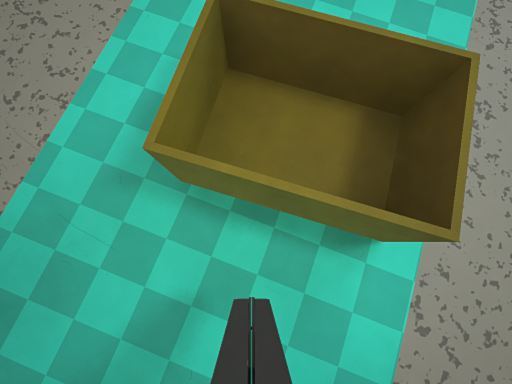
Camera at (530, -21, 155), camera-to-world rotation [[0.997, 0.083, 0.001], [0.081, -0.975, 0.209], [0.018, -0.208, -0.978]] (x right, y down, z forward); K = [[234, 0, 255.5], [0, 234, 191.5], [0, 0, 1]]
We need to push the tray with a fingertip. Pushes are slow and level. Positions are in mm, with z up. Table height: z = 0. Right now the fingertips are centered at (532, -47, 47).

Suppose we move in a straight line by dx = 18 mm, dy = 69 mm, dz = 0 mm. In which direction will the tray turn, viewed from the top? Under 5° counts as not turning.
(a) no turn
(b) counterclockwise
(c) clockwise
a

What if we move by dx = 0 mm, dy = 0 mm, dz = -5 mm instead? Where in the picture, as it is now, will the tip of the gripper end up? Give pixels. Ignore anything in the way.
(251, 303)

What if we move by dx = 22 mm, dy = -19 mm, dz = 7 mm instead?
(304, 368)

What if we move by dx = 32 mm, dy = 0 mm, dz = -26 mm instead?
(311, 297)

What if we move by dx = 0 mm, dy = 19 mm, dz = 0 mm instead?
(255, 260)

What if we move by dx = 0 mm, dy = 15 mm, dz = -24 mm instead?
(253, 264)

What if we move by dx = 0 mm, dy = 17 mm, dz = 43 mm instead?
(256, 281)

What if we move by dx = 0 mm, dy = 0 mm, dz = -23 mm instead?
(251, 293)

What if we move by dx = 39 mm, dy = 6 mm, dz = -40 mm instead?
(316, 282)
